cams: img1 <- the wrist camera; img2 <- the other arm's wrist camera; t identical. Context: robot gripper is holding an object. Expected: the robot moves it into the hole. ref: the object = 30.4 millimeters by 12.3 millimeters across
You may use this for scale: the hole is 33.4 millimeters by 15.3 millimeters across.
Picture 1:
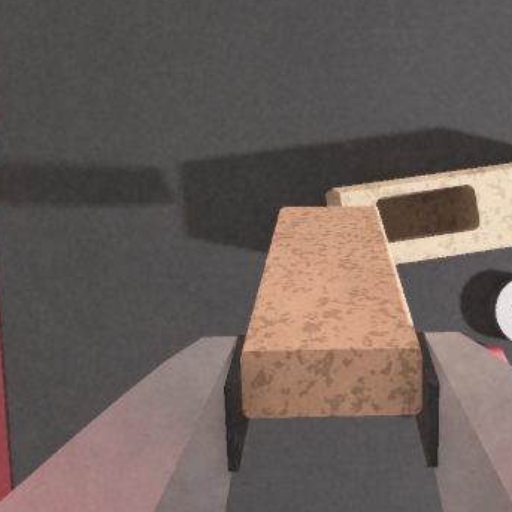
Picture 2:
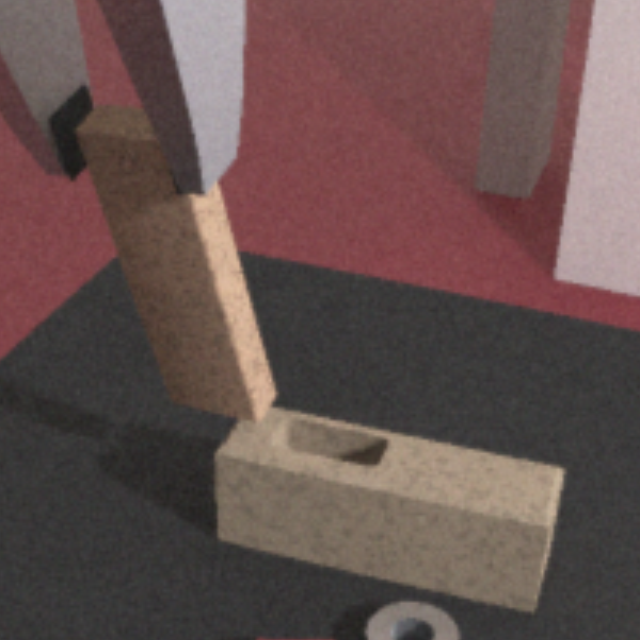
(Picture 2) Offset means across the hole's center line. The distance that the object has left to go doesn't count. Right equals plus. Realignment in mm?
31 mm

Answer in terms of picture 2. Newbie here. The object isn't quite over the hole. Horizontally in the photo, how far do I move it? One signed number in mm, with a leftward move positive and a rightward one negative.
-31 mm

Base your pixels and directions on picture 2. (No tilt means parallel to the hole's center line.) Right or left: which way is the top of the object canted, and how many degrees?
Left, 11 degrees

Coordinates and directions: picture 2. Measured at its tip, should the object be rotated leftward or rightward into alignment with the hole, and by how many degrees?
Leftward, 11°

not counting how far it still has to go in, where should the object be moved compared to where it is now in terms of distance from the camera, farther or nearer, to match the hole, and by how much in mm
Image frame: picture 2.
nearer, 12 mm

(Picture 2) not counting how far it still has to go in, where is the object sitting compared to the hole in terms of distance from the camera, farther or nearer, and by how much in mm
farther, 12 mm

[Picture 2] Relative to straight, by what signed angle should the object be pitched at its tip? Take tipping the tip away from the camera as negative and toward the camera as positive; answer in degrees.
+13°

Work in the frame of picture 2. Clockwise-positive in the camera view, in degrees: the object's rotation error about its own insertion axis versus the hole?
7°

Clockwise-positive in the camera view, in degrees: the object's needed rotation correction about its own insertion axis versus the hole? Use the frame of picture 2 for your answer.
-7°

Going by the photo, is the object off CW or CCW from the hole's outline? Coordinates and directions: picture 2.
It's off 7° CW.
